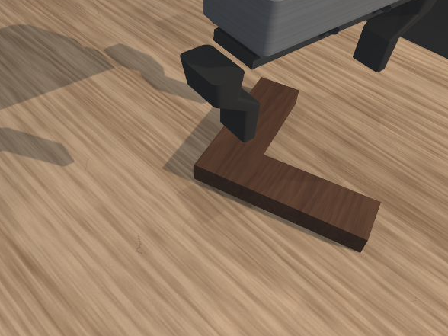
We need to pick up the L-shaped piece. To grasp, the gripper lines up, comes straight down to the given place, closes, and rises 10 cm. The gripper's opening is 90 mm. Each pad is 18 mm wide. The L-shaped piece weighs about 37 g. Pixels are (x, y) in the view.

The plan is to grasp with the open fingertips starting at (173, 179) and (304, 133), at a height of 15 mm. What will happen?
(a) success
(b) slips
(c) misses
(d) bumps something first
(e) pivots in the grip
c
